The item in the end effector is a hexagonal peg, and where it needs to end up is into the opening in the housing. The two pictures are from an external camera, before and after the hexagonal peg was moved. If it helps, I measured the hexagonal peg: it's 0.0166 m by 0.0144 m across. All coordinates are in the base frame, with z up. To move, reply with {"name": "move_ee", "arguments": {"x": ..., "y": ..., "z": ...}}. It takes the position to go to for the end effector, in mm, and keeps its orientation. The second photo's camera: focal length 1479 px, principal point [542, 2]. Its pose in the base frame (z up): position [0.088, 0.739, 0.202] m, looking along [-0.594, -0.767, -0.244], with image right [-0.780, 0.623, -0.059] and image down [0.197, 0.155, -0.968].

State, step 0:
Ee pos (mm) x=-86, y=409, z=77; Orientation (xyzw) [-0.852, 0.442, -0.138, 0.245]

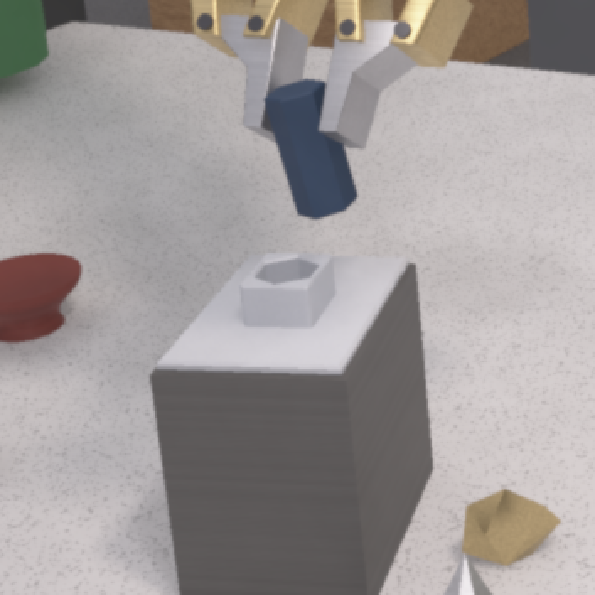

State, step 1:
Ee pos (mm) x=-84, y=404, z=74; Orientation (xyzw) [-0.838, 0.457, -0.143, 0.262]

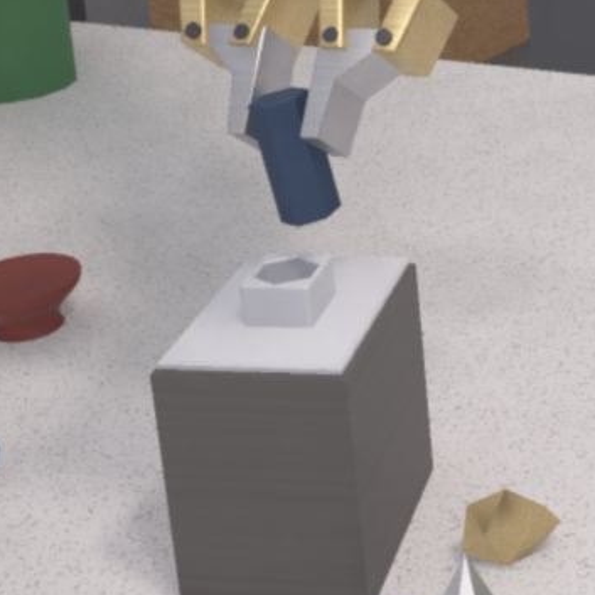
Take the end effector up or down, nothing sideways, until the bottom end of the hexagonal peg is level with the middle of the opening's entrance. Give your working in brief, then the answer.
Now at x=-84, y=404, z=74
Move by x=0, y=0, z=-13
x: -84 + 0 = -84
y: 404 + 0 = 404
z: 74 - 13 = 61
Answer: {"name": "move_ee", "arguments": {"x": -84, "y": 404, "z": 61}}
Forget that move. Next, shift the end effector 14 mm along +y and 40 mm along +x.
{"name": "move_ee", "arguments": {"x": -44, "y": 418, "z": 74}}
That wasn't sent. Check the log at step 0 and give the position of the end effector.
x=-86, y=409, z=77
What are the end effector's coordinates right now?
x=-84, y=404, z=74
